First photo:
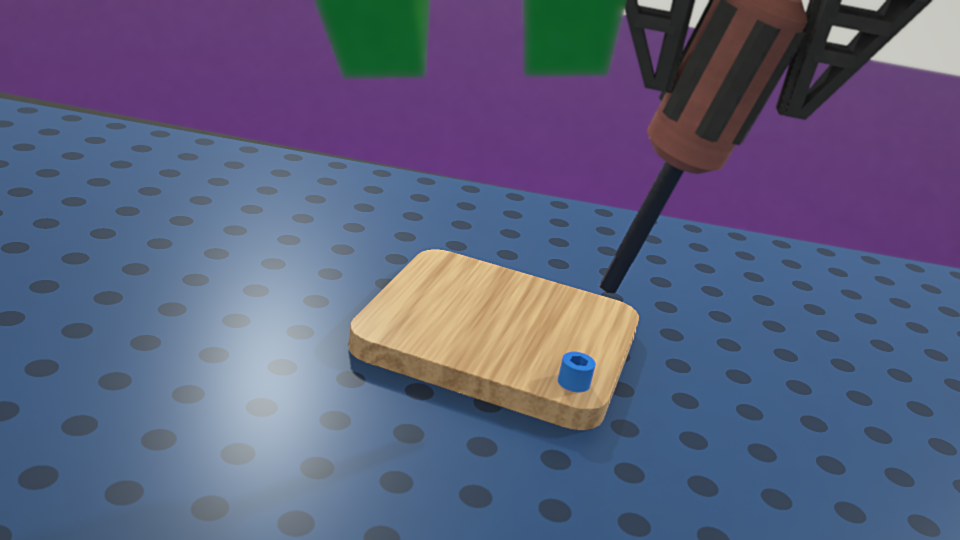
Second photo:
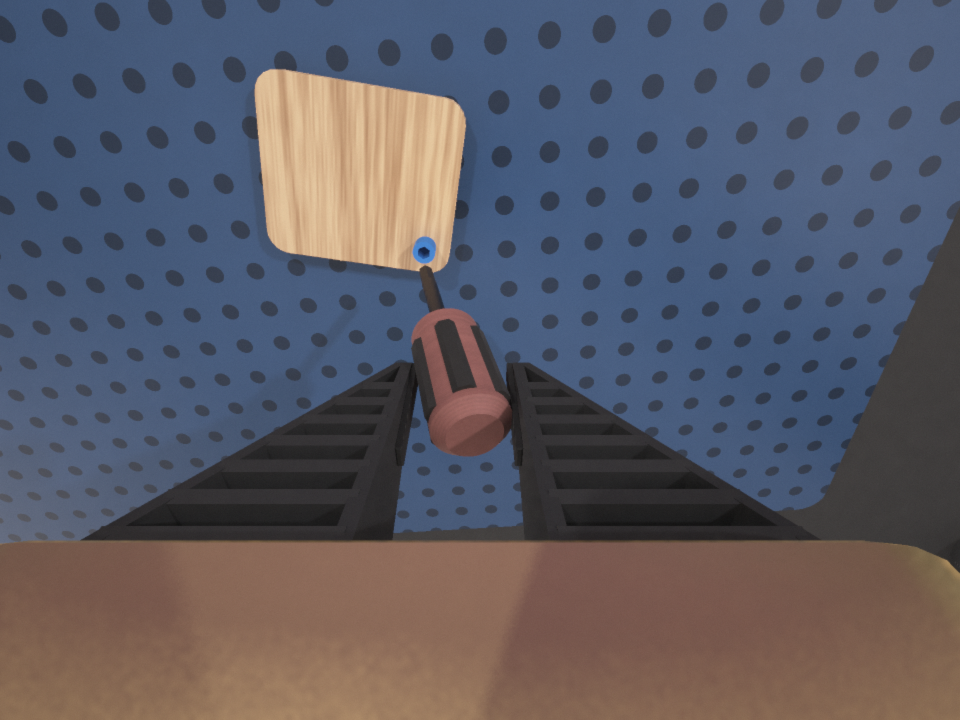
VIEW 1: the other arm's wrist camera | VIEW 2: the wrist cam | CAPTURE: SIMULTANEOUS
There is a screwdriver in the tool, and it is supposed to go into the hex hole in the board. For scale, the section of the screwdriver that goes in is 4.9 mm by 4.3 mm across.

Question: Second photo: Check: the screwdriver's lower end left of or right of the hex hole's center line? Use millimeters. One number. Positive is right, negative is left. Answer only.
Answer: 2.2

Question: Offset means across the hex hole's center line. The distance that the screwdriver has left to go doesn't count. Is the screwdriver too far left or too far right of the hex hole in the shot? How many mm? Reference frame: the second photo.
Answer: Right, 2.2 mm

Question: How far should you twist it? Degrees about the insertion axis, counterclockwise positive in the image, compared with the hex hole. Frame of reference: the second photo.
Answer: -9

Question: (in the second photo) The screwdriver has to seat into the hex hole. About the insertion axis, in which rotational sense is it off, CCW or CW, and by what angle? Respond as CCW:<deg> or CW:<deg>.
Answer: CCW:9

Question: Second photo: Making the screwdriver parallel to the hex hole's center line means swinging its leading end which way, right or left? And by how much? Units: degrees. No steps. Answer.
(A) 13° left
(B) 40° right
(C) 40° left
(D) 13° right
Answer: D

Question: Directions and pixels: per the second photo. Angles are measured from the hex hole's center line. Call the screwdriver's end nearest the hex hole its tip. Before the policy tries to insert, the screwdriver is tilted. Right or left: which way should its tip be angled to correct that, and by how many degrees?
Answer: Right, 13 degrees

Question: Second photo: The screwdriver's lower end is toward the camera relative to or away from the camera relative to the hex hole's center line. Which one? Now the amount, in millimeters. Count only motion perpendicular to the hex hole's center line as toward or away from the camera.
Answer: toward, 1.8 mm

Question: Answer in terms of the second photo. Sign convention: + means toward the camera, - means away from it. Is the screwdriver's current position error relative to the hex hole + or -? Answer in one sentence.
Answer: The error is +.

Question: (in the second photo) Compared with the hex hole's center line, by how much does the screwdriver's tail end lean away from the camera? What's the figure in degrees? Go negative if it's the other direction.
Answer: 1
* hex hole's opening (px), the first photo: x=579, y=360
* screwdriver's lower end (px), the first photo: x=607, y=288
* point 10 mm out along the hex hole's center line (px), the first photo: x=587, y=328
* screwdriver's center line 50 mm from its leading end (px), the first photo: x=701, y=117
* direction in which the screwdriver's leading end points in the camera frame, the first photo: [-0.35, 0.77, 0.53]
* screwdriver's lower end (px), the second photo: x=425, y=271
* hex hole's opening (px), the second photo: x=423, y=252
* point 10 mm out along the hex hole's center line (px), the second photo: x=421, y=262
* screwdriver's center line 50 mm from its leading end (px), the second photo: x=450, y=353
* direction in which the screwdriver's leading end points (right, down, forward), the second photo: [-0.22, -0.59, 0.78]
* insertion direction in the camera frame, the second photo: [0.00, -0.54, 0.84]
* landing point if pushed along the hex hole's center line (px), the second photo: x=430, y=250
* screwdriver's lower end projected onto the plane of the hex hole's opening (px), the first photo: x=589, y=360

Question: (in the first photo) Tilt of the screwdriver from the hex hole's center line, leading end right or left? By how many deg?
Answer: left, 13°

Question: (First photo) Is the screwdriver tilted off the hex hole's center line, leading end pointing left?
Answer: yes

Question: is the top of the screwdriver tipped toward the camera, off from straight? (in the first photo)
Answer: yes

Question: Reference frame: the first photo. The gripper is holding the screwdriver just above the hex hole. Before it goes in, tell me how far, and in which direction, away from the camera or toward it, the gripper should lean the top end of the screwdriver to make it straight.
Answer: 4 degrees, away from the camera
